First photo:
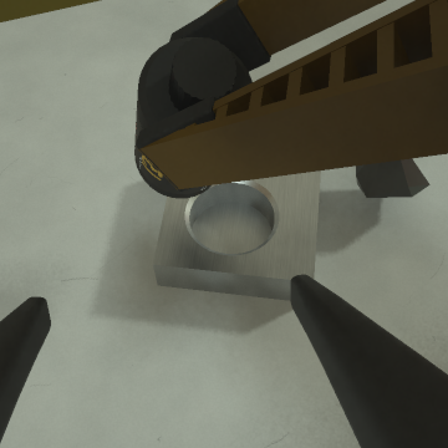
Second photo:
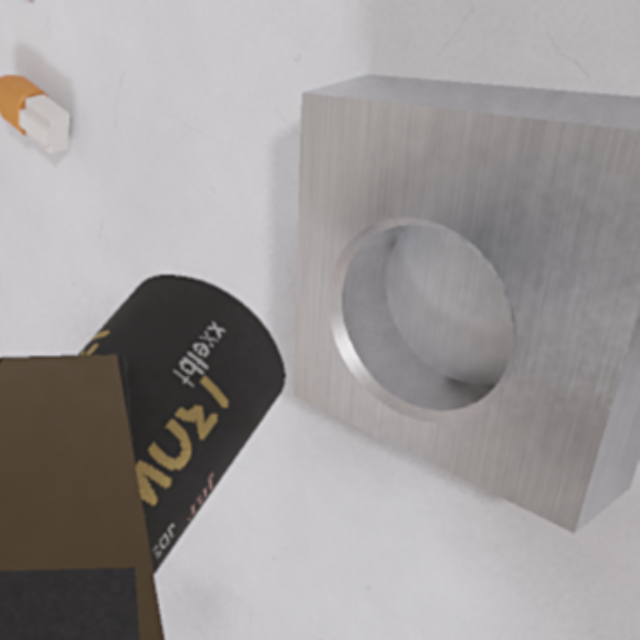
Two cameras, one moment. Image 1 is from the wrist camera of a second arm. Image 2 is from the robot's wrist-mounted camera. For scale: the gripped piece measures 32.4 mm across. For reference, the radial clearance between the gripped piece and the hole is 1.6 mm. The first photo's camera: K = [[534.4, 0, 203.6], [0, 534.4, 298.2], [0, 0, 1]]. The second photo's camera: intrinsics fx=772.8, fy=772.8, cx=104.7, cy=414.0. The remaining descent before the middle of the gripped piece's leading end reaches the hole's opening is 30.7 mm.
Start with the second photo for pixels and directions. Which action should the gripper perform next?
Swing the gripped piece's tail end 24° up in the image, pivoting on its leading end. Move the gripped piece 13.8 mm down in the image and 15.0 mm closer to the camera. Then guide it straight in.
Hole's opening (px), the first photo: (231, 214)
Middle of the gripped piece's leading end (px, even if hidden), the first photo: (178, 156)
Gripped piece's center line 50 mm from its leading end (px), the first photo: (197, 94)
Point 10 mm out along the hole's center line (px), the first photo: (232, 200)
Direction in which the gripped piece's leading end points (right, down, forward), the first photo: [-0.15, 0.08, 0.99]
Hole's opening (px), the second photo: (412, 324)
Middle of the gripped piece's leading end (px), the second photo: (211, 336)
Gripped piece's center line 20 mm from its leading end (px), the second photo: (150, 414)
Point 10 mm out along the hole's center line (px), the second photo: (376, 342)
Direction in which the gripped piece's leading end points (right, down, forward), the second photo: [0.58, -0.71, 0.39]
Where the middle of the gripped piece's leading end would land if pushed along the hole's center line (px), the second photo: (326, 285)
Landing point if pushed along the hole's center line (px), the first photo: (184, 206)
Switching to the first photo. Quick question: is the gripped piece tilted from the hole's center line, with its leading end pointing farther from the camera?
Yes
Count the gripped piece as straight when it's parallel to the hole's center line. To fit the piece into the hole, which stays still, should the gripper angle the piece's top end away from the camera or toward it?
Angle the top end 22 degrees away from the camera.
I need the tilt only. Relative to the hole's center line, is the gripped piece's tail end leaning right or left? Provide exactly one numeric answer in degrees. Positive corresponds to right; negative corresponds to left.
9
